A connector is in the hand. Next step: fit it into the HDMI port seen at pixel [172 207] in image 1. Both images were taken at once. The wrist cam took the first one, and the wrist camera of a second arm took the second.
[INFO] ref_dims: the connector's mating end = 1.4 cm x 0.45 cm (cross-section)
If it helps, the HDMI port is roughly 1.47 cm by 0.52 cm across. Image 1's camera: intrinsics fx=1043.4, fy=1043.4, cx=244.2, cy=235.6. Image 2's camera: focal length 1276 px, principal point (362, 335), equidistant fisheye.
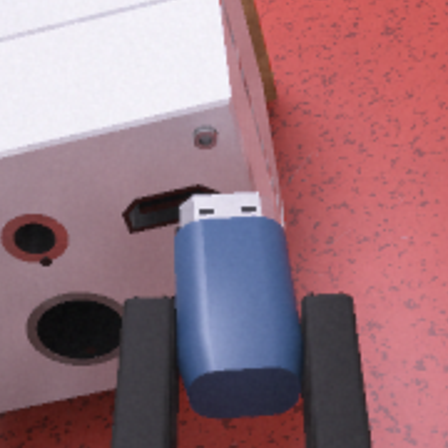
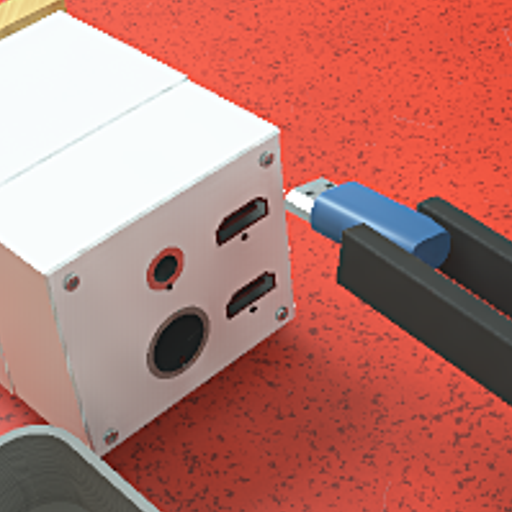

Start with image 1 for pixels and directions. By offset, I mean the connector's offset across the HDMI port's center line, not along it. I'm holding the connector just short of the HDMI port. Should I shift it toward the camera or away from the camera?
I should shift it away from the camera.

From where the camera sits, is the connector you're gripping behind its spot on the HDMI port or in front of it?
In front

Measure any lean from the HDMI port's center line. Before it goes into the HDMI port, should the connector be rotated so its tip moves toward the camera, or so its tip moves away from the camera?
It should be rotated so its tip moves toward the camera.

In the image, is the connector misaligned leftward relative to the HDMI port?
No

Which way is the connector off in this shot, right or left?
It's off to the right.

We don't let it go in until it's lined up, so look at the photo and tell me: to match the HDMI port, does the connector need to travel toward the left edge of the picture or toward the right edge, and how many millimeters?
Toward the left edge, 9 mm

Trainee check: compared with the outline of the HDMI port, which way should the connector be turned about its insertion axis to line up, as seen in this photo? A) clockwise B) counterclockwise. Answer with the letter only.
B

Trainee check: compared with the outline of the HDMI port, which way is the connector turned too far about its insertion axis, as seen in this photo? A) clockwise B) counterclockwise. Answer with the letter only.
A
